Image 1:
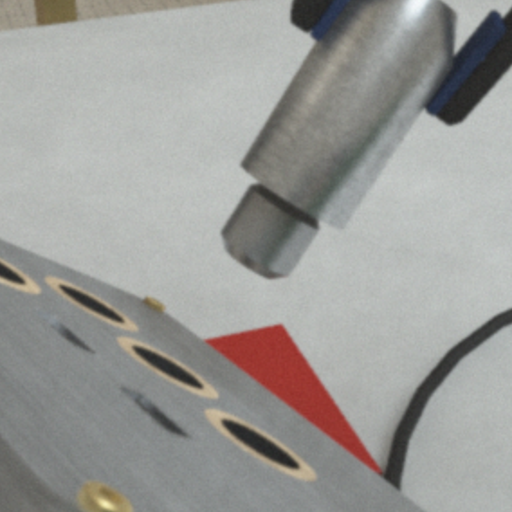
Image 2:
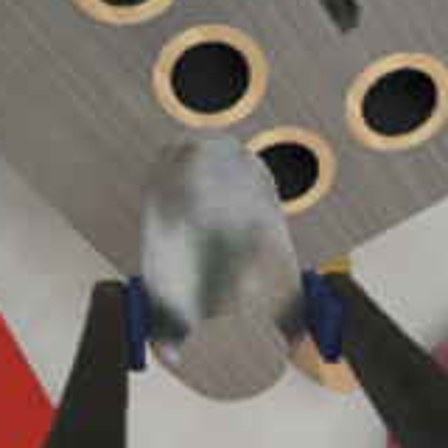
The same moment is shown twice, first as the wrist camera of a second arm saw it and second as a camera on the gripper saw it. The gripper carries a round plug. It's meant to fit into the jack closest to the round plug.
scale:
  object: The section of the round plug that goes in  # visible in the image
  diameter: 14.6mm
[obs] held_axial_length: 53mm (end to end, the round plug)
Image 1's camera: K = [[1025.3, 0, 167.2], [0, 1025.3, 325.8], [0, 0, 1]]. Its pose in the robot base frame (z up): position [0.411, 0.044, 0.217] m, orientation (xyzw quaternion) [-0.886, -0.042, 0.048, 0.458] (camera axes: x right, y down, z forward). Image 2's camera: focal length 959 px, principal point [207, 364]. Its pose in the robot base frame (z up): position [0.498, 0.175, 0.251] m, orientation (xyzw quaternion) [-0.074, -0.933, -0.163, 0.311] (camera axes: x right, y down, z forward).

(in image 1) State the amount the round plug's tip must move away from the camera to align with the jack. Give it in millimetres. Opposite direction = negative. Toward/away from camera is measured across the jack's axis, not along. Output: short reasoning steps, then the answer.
Image 1: tip at [248, 263], jack at [167, 367]
Image 2: tip at [201, 161], jack at [210, 78]
Let g be the gap along the axis, d the offset away from image 1's camera, and s the offset to the right in image 1
s ≈ 3.0 mm
In image 1 it looks 23.1 mm out along the axis: 0.98 g + 0.18 d = 23.1
In image 2 it looks 12.7 mm out along the axis: 0.5 g + 0.8 d - 0.34 s = 12.7
Solving: g = 23.1 mm, d = 2.7 mm
Final answer: -2.7
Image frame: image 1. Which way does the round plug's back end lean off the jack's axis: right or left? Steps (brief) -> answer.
Tip at [248, 263]
50 mm back along its center line: [411, 10]
If it were straight, that would be at [398, 9]
The difference has a component of 11.0 px right
At about 5.98 px/mm, that's 11.0 / 5.98 = 1.8 mm
Its back end leans asin(1.8 / 50) = 2° that way, so its tip points left
Final answer: right
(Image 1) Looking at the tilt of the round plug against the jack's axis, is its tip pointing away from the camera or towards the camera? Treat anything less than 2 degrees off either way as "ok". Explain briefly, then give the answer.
If it were straight, the round plug would be seen about 87° from end-on
It's seen about 80° from end-on
Its back end leans 87 - 80 = 7° towards the camera, so its tip points away from the camera
Final answer: away
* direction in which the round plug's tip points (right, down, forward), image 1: [-0.51, 0.82, 0.26]
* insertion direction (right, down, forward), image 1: [-0.50, 0.85, 0.14]
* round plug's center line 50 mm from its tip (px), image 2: [230, 344]
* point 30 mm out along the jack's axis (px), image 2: [227, 174]
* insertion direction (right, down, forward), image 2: [-0.09, -0.72, 0.69]
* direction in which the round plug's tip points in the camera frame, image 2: [-0.08, -0.63, 0.77]
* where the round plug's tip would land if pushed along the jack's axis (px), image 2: [190, 89]
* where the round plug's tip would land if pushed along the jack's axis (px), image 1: [183, 373]
